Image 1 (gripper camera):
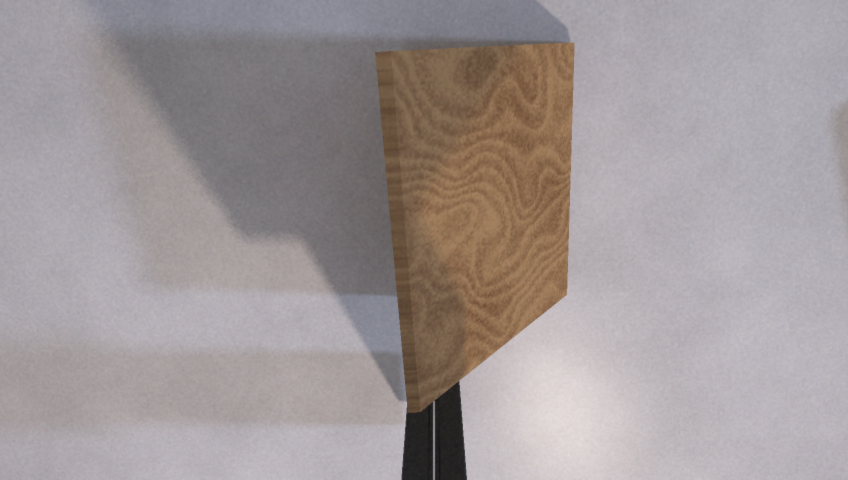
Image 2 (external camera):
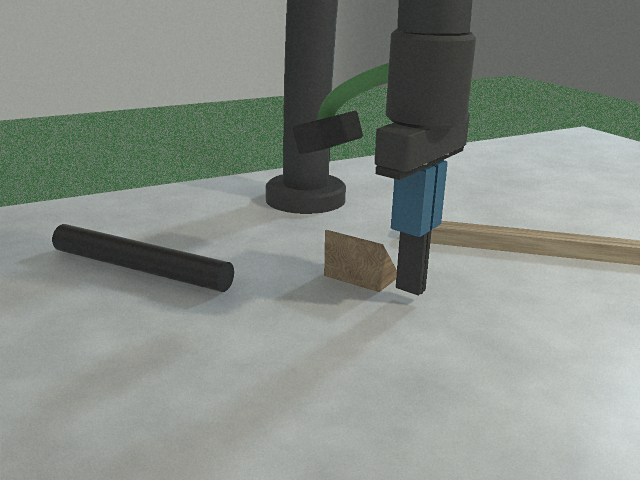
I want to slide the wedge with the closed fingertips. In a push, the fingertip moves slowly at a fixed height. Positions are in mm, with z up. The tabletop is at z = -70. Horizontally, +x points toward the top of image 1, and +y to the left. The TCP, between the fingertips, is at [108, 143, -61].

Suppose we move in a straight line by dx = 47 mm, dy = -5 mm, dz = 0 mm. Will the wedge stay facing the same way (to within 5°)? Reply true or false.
true
